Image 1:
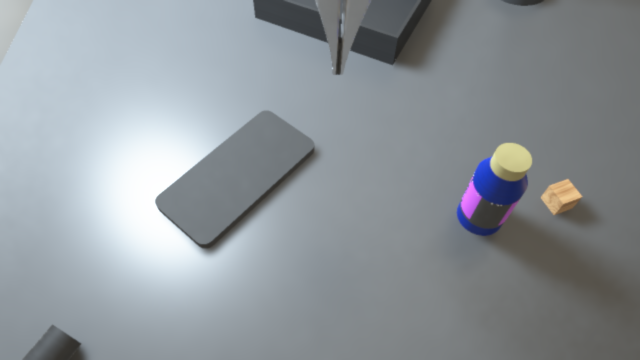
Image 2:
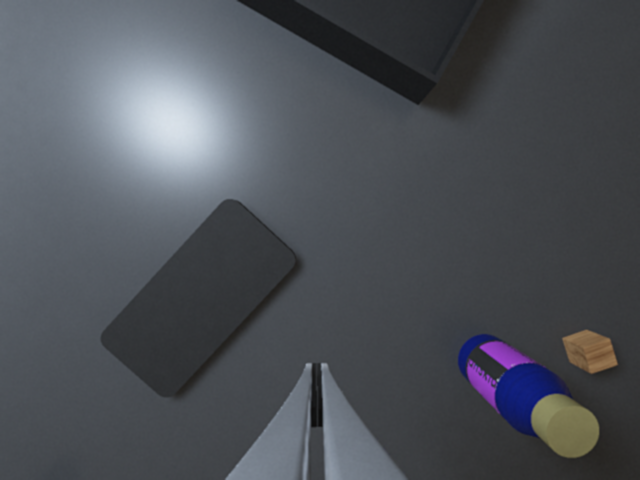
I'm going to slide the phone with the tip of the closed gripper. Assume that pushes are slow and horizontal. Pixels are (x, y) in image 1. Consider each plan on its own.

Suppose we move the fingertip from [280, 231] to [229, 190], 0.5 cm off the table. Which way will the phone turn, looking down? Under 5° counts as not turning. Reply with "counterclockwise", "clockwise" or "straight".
clockwise

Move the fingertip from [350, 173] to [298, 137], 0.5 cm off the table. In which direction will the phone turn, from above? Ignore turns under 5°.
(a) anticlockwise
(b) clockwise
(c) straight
a

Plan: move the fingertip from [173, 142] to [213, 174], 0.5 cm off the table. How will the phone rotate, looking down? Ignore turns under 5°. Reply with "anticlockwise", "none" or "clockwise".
anticlockwise

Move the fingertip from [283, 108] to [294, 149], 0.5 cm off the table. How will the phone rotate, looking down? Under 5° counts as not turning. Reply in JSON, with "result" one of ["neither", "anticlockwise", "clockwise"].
{"result": "clockwise"}

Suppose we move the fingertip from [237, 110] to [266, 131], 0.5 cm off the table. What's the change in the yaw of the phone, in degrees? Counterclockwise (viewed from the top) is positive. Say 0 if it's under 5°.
-13

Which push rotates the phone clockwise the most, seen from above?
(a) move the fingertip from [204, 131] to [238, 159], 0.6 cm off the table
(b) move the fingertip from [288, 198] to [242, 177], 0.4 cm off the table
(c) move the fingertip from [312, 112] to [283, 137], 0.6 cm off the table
(a)

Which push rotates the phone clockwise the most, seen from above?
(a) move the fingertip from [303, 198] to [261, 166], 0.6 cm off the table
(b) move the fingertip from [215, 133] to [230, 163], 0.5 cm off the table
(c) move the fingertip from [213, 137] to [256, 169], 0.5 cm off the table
(c)

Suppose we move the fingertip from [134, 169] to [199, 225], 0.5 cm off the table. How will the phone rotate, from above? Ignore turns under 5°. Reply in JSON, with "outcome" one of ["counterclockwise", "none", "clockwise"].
{"outcome": "counterclockwise"}

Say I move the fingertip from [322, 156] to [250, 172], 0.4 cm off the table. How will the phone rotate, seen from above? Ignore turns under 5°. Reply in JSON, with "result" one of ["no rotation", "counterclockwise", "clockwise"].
{"result": "counterclockwise"}

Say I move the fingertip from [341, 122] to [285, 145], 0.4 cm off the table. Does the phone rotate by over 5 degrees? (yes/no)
no

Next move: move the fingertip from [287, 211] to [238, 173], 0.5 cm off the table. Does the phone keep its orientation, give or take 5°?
Yes

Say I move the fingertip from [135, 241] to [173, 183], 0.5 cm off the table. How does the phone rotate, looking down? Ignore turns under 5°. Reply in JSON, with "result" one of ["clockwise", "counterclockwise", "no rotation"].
{"result": "clockwise"}
